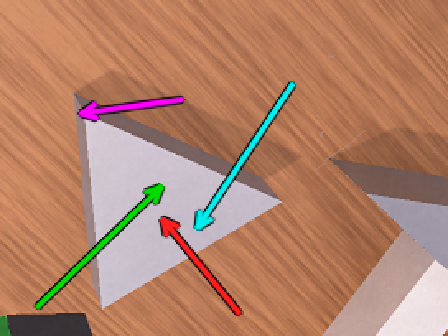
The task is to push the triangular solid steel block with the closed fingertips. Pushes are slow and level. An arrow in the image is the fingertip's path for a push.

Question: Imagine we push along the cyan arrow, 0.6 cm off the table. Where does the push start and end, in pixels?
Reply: From (292, 84) to (198, 226)

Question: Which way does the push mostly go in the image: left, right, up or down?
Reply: down

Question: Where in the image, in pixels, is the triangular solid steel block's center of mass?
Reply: (148, 197)

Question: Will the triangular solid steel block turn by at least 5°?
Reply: Yes
